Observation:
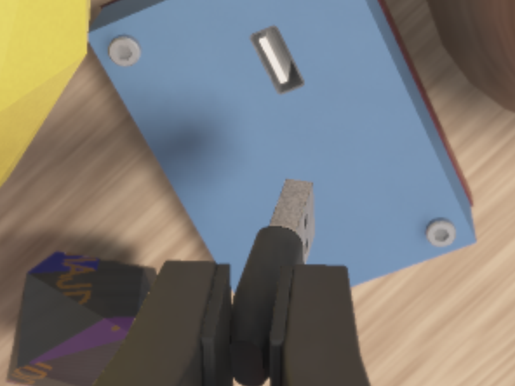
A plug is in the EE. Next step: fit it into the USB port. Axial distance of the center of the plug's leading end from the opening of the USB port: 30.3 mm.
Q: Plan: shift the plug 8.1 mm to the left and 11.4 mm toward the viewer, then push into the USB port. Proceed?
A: Not yet. Tilt the plug's tail end 8.0 deg to the right and 15.5 deg toward the viewer, pivoting on its tip. Twist it 25.0 deg anticlockwise, as seen from its tail end. Then make that move, and push it straight in.
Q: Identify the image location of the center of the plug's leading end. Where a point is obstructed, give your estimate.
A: (300, 206)
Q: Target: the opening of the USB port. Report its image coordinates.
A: (277, 60)
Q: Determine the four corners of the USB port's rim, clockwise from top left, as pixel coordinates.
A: (250, 36), (274, 26), (303, 83), (279, 93)
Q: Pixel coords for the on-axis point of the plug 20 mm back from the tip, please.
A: (268, 302)
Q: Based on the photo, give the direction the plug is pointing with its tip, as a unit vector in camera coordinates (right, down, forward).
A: [0.20, -0.59, 0.79]
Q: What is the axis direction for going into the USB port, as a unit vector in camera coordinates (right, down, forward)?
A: [0.02, -0.39, 0.92]
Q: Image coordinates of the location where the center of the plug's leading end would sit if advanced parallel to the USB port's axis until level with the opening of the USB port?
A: (311, 122)
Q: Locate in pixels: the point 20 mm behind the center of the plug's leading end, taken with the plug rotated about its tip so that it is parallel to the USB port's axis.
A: (292, 279)
